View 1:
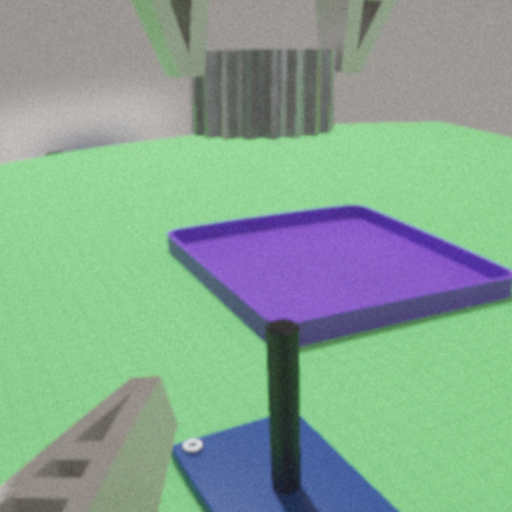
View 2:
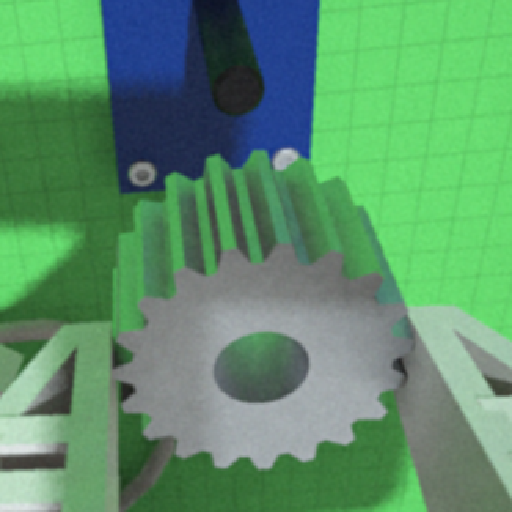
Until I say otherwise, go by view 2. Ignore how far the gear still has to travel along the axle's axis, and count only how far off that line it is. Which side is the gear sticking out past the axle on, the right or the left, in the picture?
left
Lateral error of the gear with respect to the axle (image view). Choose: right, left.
Left
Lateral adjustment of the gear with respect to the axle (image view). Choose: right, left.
Right
